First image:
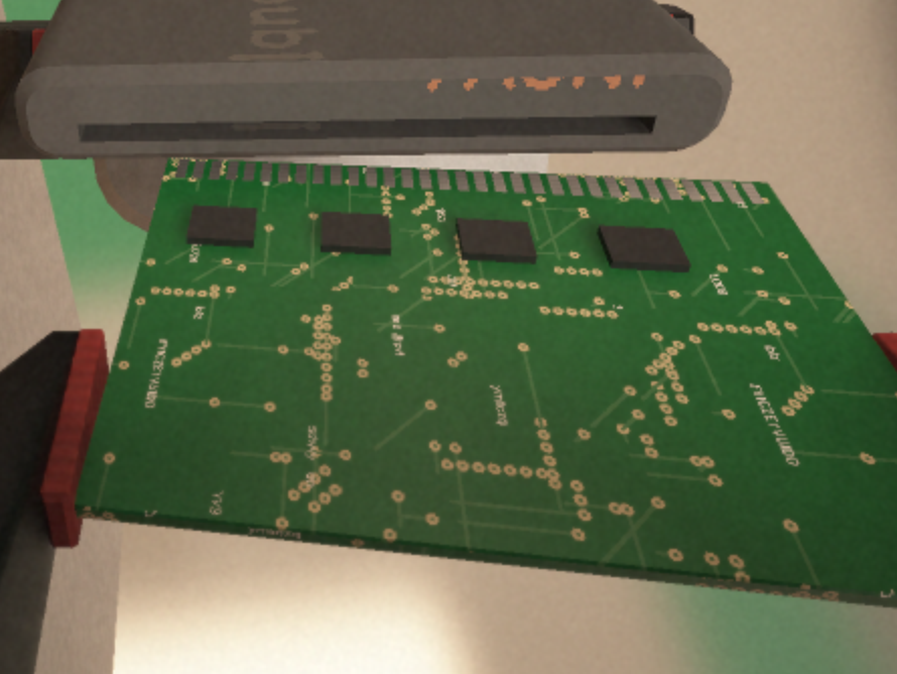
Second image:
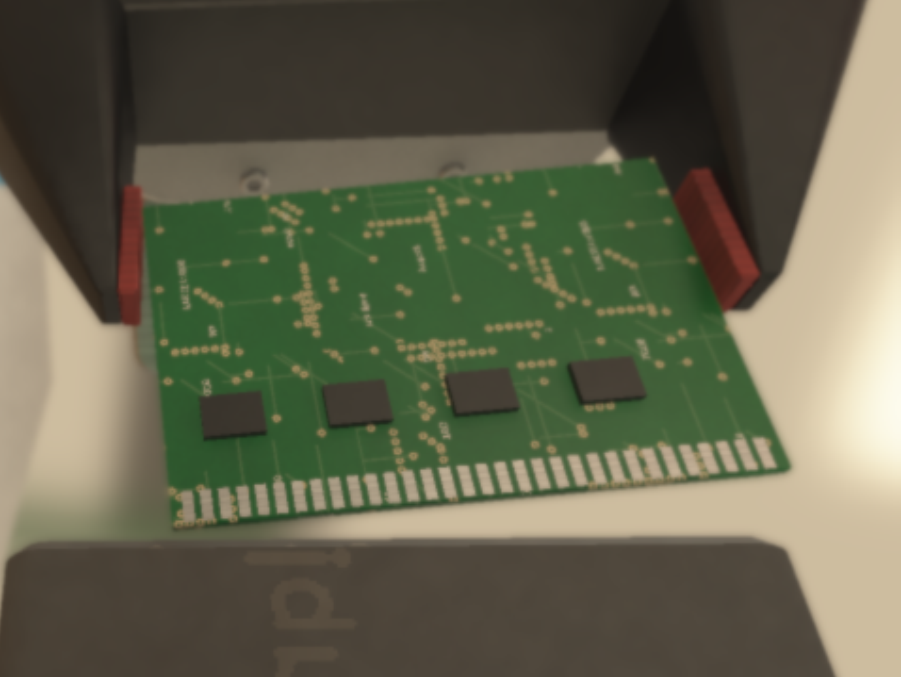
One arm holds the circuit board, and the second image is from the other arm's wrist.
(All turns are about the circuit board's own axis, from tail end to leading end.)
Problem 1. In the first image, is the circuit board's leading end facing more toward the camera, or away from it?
Away

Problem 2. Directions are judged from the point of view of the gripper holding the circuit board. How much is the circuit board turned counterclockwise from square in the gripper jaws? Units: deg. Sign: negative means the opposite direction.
0

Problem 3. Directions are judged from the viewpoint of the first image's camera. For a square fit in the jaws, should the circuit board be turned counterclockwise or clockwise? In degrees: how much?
0°
